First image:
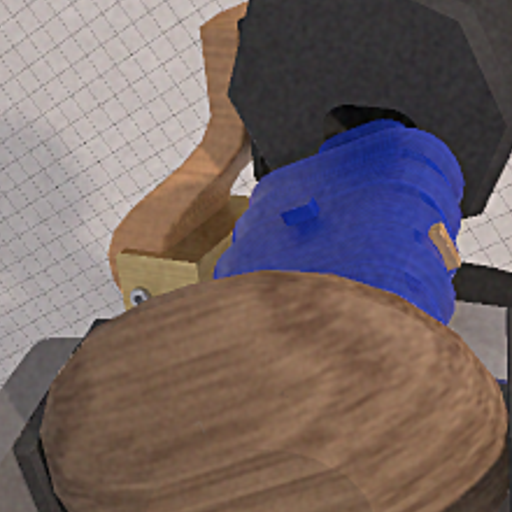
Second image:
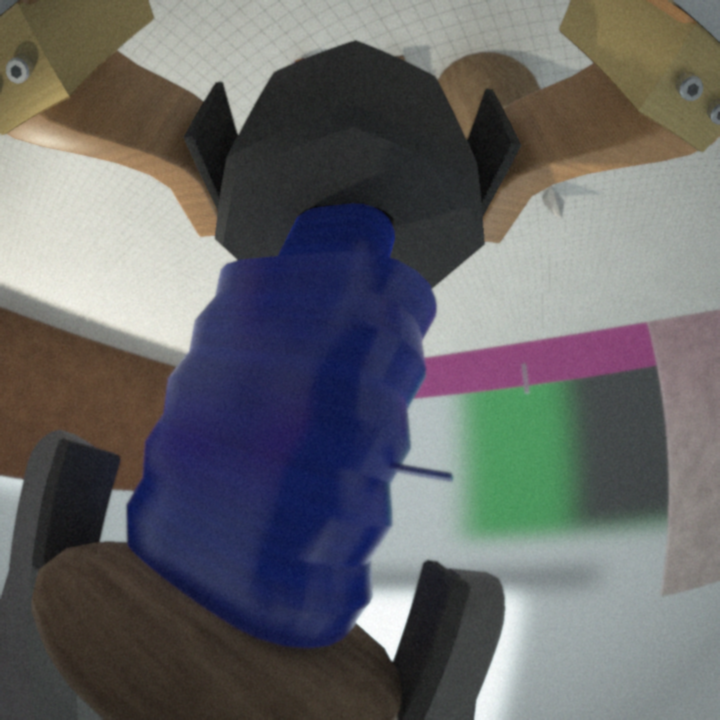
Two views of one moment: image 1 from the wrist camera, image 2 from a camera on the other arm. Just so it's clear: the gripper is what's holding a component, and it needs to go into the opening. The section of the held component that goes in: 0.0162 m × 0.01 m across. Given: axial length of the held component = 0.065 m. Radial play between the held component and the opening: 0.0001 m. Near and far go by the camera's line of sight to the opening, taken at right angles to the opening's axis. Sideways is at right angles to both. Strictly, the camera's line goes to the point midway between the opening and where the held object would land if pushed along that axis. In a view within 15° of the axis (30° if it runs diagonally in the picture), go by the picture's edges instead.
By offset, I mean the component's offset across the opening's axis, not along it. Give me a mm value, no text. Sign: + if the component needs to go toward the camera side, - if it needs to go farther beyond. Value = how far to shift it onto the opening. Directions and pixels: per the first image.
1.4
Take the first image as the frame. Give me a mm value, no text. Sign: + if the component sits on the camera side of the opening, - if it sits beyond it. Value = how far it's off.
-1.4
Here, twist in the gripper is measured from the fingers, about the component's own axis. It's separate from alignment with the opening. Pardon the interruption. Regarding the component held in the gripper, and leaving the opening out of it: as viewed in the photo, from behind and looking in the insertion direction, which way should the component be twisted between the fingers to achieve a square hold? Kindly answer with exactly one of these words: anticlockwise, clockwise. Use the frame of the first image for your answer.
clockwise
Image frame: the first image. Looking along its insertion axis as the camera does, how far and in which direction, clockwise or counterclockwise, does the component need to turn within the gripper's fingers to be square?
It needs to turn 21° clockwise in the fingers.
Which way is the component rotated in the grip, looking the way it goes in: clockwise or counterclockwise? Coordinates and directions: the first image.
counterclockwise
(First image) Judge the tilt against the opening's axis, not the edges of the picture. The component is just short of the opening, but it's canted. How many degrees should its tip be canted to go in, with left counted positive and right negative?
-11°
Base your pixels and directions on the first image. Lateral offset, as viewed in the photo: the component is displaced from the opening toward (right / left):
Right
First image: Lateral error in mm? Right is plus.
1.3 mm
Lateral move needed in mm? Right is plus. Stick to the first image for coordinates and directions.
-1.3 mm
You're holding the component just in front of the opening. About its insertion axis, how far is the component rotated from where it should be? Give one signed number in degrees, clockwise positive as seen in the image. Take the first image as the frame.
-21°
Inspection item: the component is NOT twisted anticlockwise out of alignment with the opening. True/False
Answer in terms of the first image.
False
